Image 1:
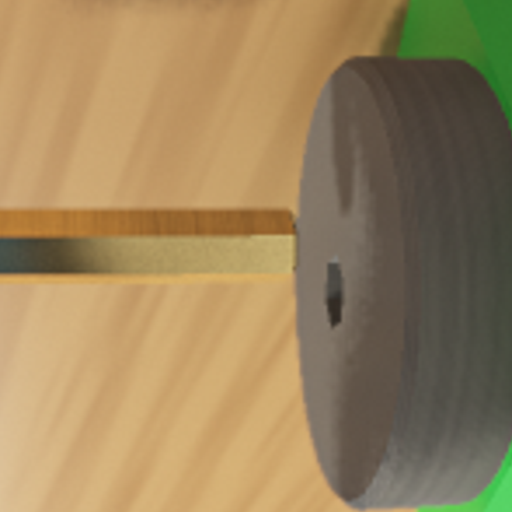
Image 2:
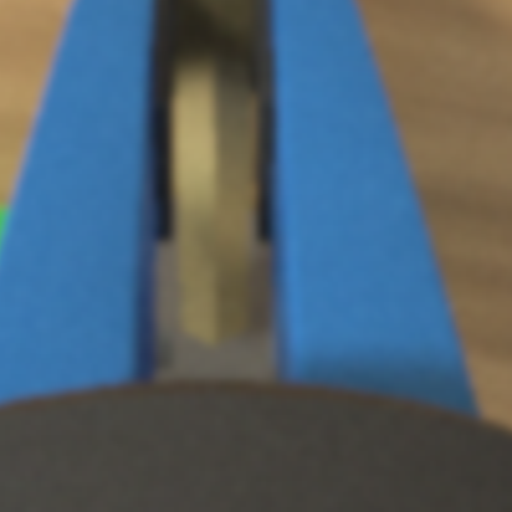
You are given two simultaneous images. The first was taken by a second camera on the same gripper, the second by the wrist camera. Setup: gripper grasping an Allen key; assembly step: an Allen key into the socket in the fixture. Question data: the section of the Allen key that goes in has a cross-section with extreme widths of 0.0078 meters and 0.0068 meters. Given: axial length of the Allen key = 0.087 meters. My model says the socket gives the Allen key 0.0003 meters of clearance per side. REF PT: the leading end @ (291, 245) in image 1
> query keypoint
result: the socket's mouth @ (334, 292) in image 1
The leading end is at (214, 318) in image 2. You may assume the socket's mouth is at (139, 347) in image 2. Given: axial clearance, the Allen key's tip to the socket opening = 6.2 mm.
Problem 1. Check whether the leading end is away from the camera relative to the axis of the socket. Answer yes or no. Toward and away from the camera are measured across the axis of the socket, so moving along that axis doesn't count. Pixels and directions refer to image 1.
No
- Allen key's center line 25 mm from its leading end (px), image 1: (50, 246)
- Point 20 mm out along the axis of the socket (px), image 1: (153, 294)
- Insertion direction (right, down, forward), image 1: [1.00, 0.00, -0.01]
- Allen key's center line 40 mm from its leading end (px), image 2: (213, 37)
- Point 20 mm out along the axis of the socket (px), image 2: (133, 226)
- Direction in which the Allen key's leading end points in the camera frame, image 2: [0.03, 0.73, 0.68]
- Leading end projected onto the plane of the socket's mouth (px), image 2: (214, 353)
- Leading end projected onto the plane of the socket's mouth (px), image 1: (348, 244)
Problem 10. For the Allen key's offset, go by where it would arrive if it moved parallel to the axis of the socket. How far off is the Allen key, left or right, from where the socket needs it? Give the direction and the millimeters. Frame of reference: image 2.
8.0 mm right
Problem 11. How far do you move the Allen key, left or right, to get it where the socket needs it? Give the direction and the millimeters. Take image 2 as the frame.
8.0 mm left
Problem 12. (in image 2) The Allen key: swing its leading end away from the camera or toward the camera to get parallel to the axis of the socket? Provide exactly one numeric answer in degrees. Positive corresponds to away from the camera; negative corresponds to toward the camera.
0
